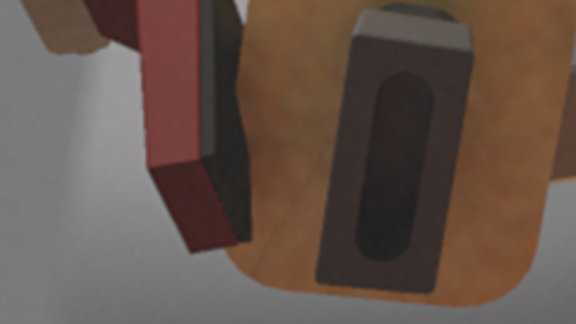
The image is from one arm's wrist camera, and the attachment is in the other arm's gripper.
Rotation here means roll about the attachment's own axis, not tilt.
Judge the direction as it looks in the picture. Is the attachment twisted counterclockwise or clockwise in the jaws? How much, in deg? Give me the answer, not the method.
Clockwise, 18°

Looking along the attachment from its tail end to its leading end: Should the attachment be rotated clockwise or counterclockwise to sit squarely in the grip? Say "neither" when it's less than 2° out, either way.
Clockwise

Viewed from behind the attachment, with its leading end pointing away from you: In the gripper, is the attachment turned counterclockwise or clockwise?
Counterclockwise
